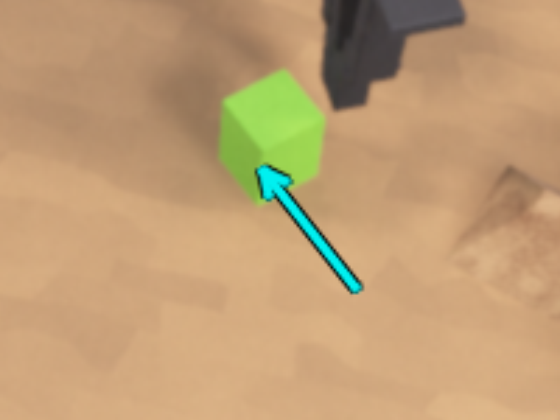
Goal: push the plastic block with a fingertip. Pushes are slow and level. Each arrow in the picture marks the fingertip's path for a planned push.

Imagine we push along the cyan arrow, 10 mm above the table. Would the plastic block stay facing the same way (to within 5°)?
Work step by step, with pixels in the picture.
The push goes from (355, 288) to (263, 171).
In the picture, it goes mostly up.
The center of mass is at (270, 138). Projected to the push's height, it's at (269, 151).
The push's line passes left of the center of mass.
Pushing up, left of the center of mass, turns it clockwise.
Answer: No
